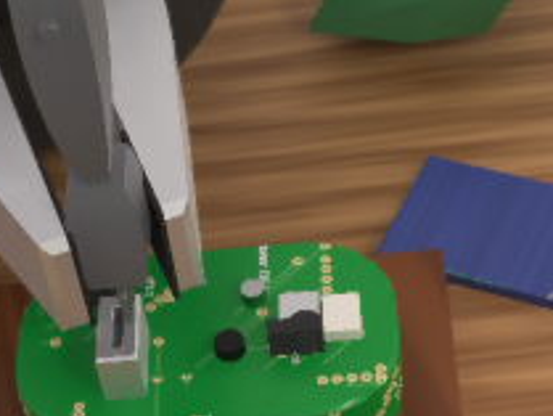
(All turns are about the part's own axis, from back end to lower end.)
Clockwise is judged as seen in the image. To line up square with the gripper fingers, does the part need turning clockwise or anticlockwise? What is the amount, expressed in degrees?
19.3° anticlockwise
